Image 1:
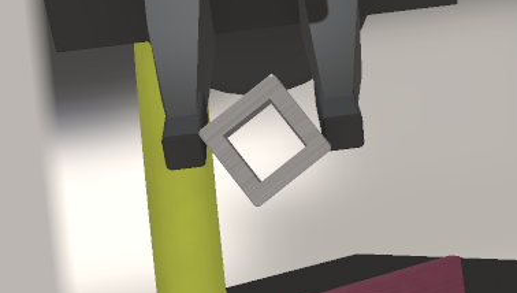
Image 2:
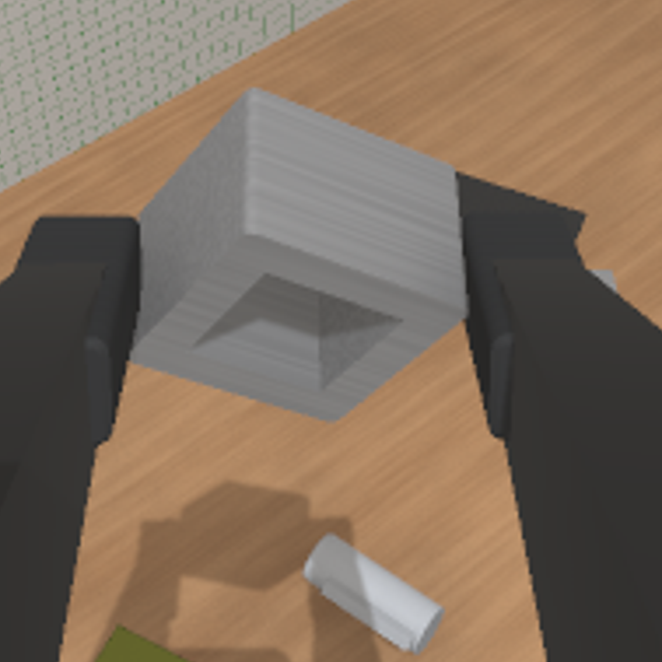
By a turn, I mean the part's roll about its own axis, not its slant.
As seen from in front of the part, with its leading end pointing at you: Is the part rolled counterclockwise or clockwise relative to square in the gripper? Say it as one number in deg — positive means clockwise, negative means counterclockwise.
-31.5
